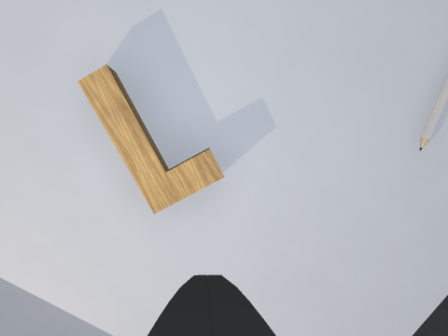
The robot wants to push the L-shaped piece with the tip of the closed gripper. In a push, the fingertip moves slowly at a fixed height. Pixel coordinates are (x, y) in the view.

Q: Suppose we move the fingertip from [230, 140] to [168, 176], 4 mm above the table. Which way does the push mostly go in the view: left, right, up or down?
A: left

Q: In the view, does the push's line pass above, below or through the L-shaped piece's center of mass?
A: Below it

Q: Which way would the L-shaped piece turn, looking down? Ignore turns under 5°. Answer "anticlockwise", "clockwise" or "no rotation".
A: clockwise
